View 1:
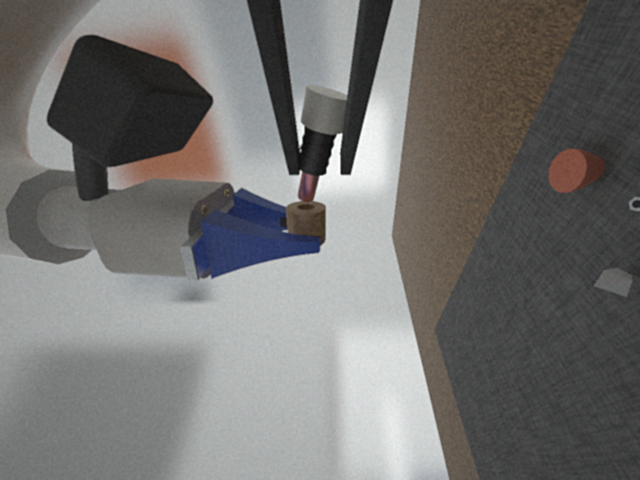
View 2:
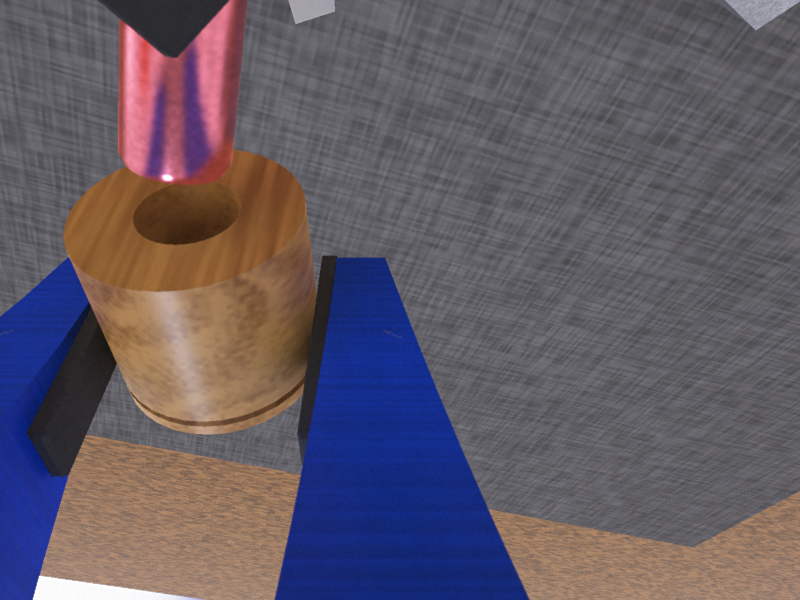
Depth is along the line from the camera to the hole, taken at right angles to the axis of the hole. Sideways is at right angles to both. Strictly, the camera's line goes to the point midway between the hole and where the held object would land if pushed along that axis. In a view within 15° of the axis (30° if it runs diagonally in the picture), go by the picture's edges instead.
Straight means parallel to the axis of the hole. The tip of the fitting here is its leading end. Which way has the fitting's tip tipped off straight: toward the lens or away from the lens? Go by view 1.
Away from the lens, by 14°.
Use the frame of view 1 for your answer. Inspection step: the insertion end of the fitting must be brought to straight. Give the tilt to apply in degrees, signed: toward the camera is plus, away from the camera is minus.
14°
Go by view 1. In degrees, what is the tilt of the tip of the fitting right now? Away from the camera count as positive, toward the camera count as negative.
+14°
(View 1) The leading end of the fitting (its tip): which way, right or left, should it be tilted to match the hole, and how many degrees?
Right, 13°
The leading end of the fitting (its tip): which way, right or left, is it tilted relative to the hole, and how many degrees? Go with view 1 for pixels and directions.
Left, 13°
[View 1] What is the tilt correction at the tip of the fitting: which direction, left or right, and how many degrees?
Right, 13°
